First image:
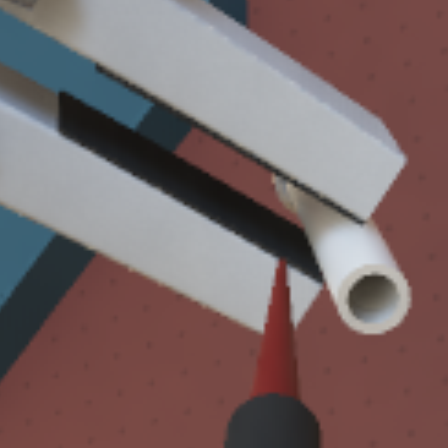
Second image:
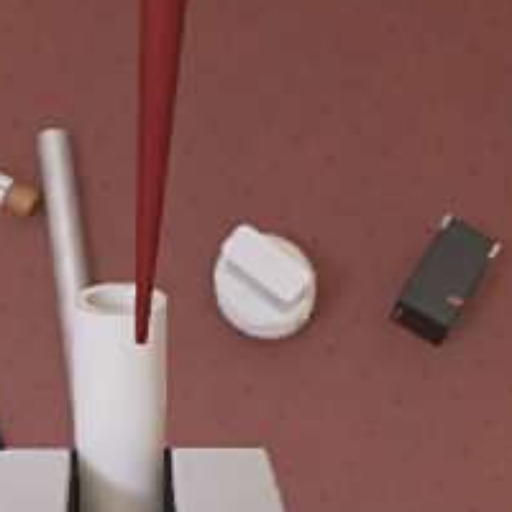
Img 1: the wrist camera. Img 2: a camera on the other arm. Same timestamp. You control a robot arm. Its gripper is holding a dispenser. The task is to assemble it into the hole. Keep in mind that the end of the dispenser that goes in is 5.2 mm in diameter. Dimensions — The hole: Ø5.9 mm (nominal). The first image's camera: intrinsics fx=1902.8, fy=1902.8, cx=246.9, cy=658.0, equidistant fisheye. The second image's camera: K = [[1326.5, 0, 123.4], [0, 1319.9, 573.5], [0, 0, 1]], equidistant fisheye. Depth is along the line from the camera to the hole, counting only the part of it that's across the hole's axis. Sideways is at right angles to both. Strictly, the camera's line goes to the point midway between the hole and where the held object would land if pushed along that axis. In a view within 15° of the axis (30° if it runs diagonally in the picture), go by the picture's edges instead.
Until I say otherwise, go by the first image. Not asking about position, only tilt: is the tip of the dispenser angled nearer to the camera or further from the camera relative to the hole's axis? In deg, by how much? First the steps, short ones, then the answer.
Tip at (282, 263)
50 mm back along its center line: (273, 435)
If it were straight, that would be at (345, 439)
The difference has a component of 29.6 px nearer to the camera
At about 10.63 px/mm, that's 29.6 / 10.63 = 2.8 mm
Its back end leans asin(2.8 / 50) = 3° that way, so its tip points further from the camera
Answer: 3 deg further

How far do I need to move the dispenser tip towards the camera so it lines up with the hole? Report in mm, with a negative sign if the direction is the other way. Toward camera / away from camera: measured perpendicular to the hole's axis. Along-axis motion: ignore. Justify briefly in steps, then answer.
The first image: tip at (282, 263), hole at (373, 299)
The second image: tip at (140, 341), hole at (119, 299)
Let g be the gap along the axis, d the offset away from the first image's camera, and s the offset to the right in the first image
s ≈ -7.8 mm
In the first image it looks -7.8 mm out along the axis: 0.35 g + 0.93 d + 0.05 s = -7.8
In the second image it looks -3.5 mm out along the axis: 0.94 g + 0.29 d + 0.2 s = -3.5
Solving: g = 0.4 mm, d = -8.1 mm
Answer: -8.1

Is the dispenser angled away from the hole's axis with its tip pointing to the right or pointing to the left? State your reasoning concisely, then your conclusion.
Tip at (282, 263)
50 mm back along its center line: (273, 435)
If it were straight, that would be at (345, 439)
The difference has a component of 63.9 px to the left
At about 11.62 px/mm, that's 63.9 / 11.62 = 5.5 mm
Its back end leans asin(5.5 / 50) = 6° that way, so its tip points to the right
Answer: Right
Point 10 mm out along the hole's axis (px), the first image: (387, 328)
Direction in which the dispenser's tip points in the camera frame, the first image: [0.03, -0.48, 0.87]
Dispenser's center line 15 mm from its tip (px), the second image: (152, 170)
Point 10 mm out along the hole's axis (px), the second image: (118, 192)
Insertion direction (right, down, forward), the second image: [0.01, 0.84, 0.54]
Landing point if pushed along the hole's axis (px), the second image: (140, 347)
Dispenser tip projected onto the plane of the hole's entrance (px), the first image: (281, 262)

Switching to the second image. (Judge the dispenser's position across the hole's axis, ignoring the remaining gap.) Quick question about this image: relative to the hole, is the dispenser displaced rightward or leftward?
It's displaced rightward.

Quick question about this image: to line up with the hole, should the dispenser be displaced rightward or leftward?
It should be displaced leftward.
